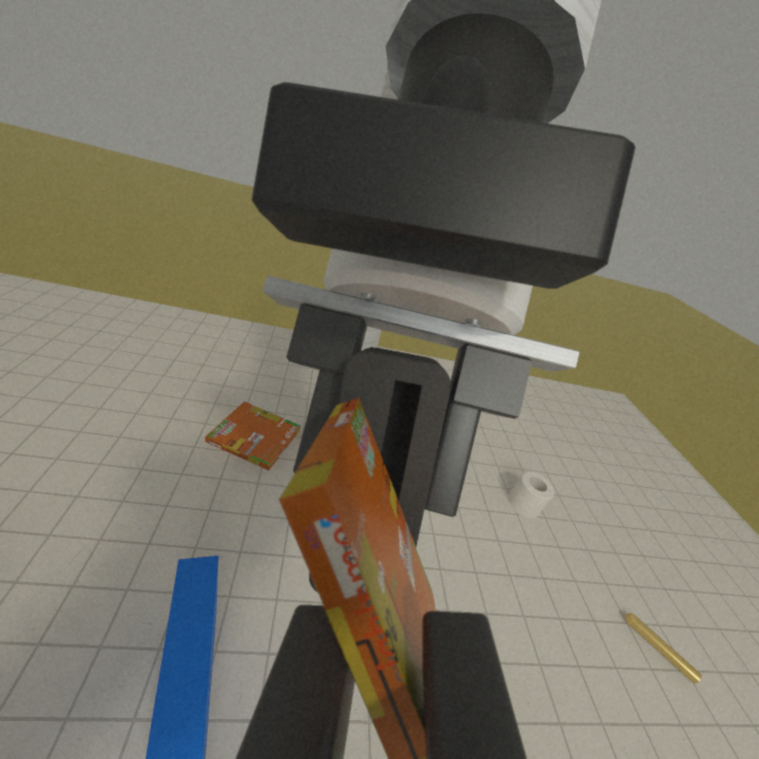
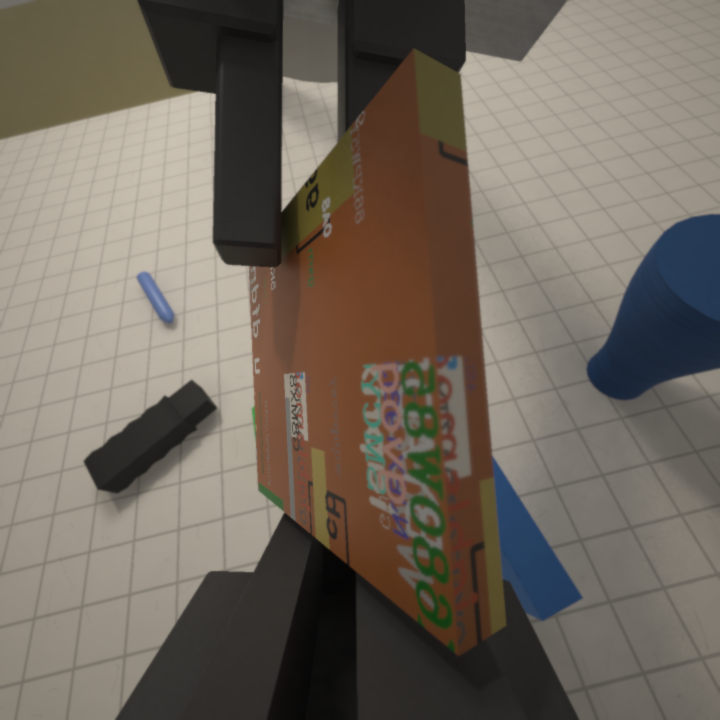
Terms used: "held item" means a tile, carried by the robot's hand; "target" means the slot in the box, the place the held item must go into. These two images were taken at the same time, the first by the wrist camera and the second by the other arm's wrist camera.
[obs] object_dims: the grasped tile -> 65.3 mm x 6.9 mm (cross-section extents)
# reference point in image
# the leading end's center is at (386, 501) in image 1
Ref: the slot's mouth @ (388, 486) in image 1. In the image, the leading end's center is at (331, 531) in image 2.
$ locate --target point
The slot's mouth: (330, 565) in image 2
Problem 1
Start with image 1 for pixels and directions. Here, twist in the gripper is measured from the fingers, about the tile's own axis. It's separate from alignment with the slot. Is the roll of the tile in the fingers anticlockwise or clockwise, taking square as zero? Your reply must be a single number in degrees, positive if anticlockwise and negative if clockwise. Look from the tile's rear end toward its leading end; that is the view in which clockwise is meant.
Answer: 20
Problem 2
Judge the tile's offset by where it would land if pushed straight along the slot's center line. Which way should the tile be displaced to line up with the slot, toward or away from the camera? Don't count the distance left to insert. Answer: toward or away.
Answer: toward
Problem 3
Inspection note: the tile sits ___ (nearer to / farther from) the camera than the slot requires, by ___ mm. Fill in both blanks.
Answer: Farther from, 3 mm
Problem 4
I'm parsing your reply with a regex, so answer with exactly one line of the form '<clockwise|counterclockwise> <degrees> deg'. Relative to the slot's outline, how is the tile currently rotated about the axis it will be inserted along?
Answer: counterclockwise 31 deg
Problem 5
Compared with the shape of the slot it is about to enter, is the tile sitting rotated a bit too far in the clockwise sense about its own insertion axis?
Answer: No
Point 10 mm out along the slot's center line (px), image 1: (386, 500)
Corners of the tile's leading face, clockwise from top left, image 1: (336, 405), (358, 397), (432, 591), (411, 598)
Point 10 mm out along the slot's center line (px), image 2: (330, 503)
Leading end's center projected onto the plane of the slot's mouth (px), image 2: (331, 556)
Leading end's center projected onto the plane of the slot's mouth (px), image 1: (386, 494)
